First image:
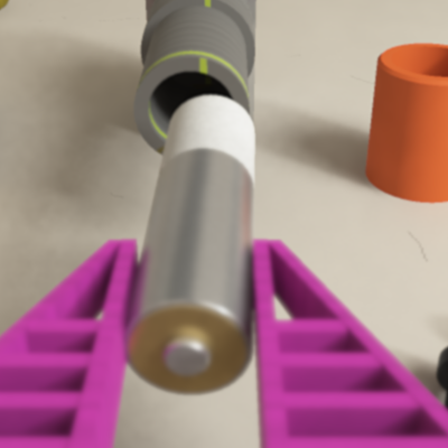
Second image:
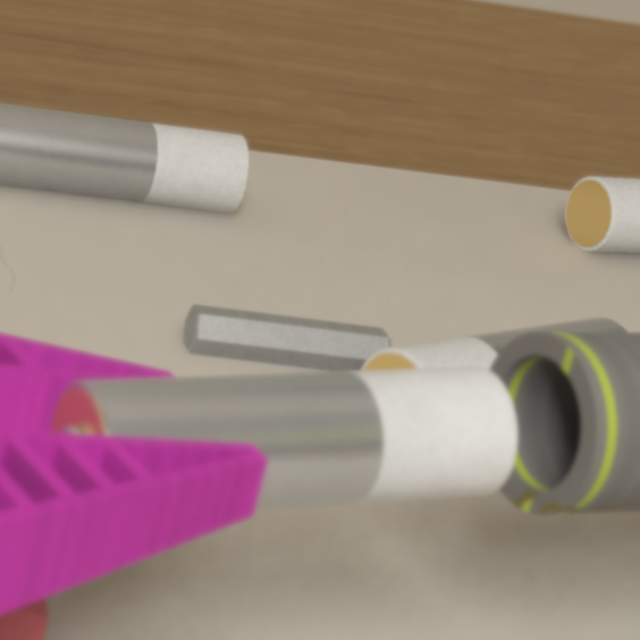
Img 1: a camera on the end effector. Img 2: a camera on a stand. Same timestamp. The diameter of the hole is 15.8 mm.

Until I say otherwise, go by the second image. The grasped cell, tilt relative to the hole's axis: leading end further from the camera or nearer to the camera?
Nearer
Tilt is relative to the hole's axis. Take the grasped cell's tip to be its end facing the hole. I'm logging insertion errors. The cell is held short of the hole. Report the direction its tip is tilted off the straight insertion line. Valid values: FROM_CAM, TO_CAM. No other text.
TO_CAM
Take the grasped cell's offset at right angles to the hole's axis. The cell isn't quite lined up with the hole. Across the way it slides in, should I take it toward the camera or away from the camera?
away
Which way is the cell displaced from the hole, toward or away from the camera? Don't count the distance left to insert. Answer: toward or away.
toward
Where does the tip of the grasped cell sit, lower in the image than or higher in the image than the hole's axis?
Lower
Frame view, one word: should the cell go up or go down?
up
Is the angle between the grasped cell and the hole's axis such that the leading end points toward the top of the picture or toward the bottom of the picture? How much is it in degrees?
Up, 1°
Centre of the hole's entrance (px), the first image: (191, 112)
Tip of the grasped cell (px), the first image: (211, 133)
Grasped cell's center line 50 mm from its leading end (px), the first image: (187, 352)
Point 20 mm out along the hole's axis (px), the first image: (186, 164)
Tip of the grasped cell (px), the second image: (481, 430)
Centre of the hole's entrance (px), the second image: (536, 423)
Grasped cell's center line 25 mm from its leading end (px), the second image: (287, 440)
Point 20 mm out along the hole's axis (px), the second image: (394, 425)
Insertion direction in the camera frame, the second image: [0.88, 0.03, 0.47]
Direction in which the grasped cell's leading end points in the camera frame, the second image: [0.90, 0.00, 0.43]
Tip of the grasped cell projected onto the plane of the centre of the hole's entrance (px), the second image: (558, 429)
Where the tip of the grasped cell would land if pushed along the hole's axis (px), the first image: (212, 106)
